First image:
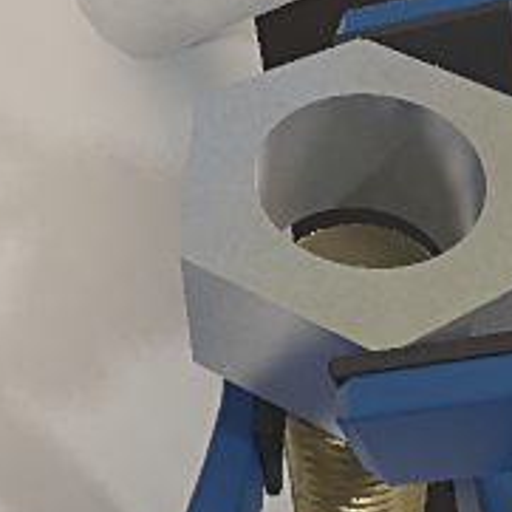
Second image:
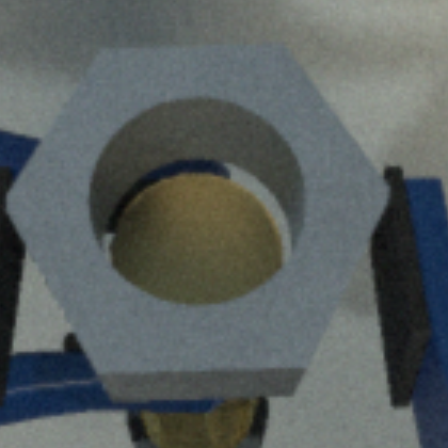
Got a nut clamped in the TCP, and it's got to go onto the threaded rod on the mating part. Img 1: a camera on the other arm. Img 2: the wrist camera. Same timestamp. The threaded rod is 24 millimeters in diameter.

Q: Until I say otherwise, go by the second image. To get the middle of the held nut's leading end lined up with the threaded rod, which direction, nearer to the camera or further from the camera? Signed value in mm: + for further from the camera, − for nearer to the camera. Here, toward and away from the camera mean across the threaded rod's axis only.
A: 0.1
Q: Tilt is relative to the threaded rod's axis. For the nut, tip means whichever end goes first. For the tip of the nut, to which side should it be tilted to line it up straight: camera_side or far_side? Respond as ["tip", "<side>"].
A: ["tip", "camera_side"]
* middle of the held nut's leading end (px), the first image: x=357, y=284
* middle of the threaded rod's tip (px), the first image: x=356, y=292
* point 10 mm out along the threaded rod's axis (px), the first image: x=356, y=243
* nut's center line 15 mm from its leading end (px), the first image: x=367, y=206
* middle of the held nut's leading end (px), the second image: x=197, y=247
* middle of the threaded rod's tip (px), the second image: x=196, y=251
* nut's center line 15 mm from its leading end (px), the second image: x=197, y=211
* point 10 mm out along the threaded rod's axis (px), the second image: x=196, y=222
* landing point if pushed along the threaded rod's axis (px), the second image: x=197, y=251
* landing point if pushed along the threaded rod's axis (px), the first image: x=357, y=291
